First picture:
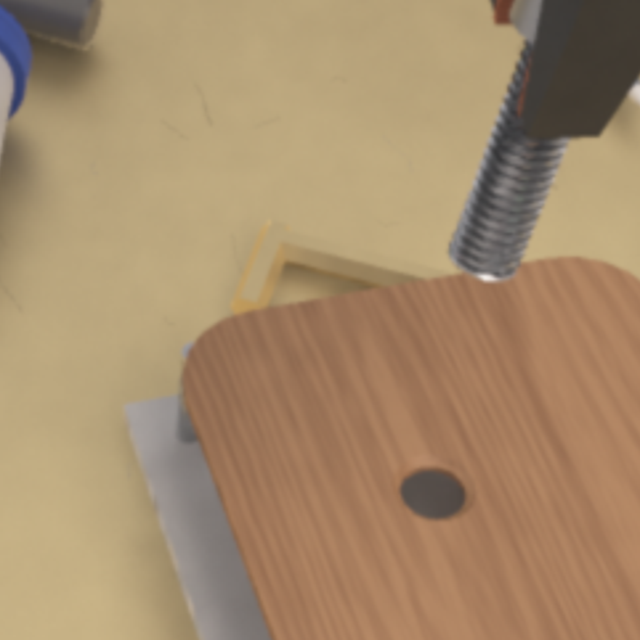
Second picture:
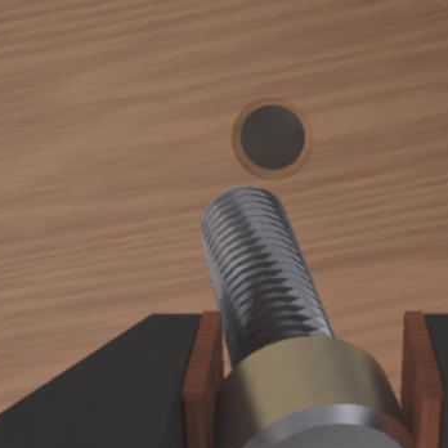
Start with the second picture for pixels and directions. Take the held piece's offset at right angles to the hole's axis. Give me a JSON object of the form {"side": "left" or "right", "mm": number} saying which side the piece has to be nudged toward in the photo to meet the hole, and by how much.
{"side": "right", "mm": 1.6}
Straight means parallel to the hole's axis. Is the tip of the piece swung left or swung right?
It's swung left.
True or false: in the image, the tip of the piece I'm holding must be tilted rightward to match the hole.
True
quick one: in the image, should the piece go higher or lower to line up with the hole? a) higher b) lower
b
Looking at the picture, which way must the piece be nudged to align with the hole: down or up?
Down
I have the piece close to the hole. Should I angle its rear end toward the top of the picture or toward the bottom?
Top
